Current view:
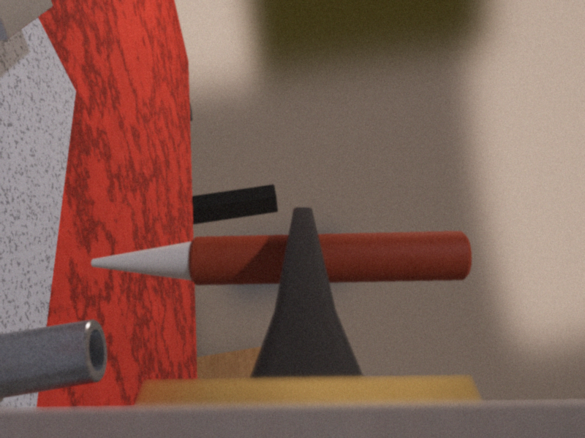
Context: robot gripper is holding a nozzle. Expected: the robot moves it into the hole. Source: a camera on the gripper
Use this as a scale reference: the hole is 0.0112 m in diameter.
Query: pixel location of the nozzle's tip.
(92, 262)

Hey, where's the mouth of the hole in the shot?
(96, 350)

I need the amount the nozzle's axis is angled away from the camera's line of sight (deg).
67°

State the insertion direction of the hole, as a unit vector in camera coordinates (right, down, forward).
[-0.99, 0.15, -0.07]

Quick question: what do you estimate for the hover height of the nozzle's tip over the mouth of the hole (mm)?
3.2 mm

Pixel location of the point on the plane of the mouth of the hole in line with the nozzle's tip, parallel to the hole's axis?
(80, 264)

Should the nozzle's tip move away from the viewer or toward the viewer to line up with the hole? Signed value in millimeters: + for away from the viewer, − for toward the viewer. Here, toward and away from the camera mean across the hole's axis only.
5.3

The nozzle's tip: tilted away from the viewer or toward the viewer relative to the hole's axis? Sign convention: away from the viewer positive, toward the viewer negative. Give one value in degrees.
4

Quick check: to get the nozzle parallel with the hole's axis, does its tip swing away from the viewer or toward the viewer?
toward

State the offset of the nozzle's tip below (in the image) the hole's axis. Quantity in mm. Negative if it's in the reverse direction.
-23.0

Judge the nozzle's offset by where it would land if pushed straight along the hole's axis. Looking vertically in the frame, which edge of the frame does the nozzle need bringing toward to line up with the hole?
The bottom edge
